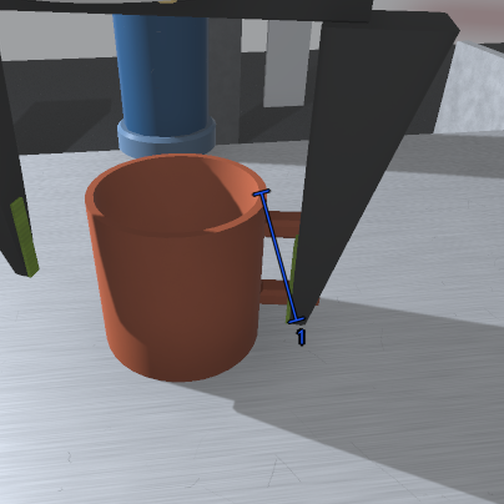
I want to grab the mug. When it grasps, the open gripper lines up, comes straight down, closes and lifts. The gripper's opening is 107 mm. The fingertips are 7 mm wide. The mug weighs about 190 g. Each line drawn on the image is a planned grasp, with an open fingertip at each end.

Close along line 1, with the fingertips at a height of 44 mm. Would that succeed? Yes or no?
Yes
